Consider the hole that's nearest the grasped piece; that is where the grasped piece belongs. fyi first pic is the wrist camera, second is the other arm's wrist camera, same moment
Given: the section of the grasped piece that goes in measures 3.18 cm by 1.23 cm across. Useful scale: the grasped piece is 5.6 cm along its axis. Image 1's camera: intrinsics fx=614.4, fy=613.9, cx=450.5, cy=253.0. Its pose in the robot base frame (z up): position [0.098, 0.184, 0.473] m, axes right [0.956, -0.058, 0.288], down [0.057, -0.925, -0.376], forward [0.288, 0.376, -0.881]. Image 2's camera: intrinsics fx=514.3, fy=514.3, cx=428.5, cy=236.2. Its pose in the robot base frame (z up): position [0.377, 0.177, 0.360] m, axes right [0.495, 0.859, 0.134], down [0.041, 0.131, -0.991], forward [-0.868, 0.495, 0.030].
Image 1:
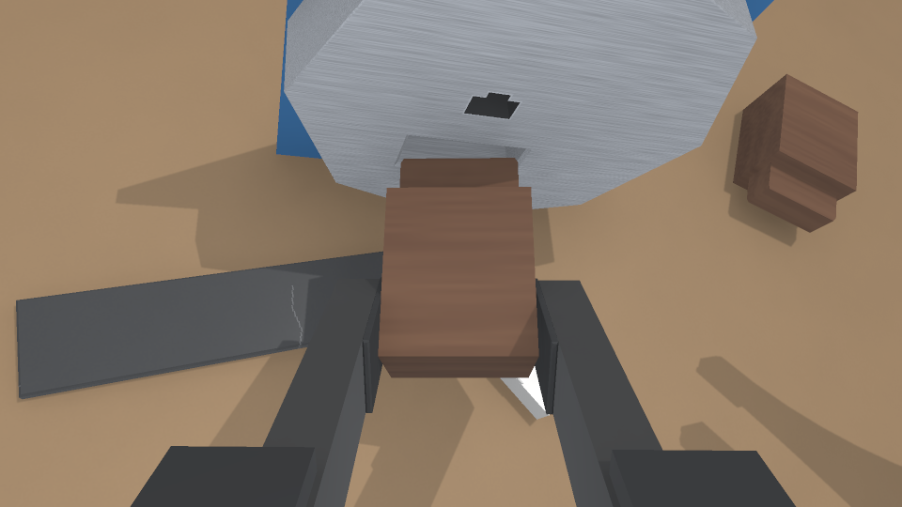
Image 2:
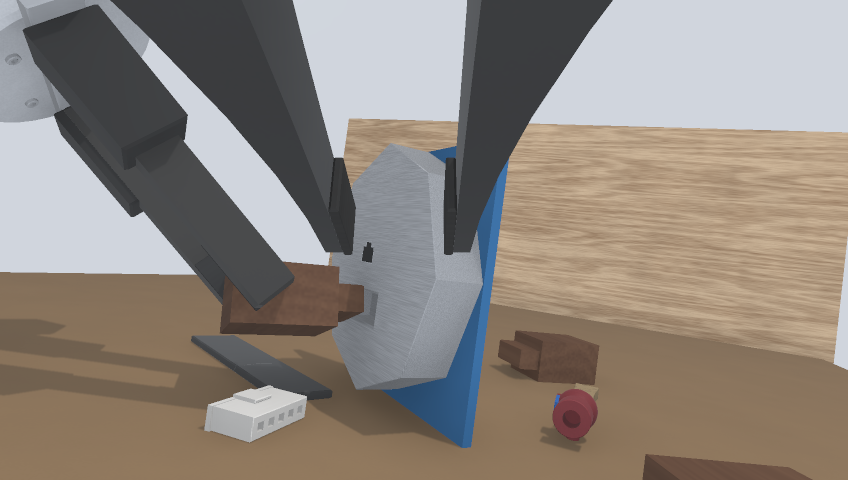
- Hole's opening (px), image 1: (462, 157)
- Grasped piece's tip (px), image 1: (459, 168)
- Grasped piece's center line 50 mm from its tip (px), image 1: (459, 343)
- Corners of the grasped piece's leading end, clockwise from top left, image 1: (403, 158), (514, 157), (511, 178), (407, 179)
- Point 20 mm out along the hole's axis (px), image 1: (466, 221)
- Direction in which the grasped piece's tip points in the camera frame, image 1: [0.01, -0.93, 0.38]
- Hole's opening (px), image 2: (360, 304)
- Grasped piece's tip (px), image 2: (353, 304)
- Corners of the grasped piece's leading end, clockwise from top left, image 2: (343, 298), (364, 286), (363, 311), (342, 321)
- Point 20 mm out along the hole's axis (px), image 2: (320, 301)
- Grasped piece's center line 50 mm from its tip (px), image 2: (242, 298)
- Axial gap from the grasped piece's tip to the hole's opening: 4 mm
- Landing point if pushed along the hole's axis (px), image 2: (359, 305)
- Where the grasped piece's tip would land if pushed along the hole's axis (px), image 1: (458, 158)
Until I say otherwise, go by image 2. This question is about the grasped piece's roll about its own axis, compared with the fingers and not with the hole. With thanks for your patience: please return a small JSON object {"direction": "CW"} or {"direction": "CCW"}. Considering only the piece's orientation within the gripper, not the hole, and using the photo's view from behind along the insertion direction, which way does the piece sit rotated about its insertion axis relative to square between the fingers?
{"direction": "CCW"}
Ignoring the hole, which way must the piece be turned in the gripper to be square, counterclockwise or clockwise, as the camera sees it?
It must be turned clockwise in the gripper.
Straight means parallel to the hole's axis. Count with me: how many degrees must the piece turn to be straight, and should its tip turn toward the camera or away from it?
3.7 degrees, away from the camera.
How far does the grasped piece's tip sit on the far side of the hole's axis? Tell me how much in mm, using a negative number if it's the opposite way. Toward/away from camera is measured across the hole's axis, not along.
+1
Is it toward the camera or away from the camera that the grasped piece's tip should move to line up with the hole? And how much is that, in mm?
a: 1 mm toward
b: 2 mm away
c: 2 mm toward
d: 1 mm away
a
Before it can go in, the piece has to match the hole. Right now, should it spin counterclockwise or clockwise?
clockwise
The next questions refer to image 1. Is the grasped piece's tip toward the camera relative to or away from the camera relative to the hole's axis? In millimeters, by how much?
0 mm
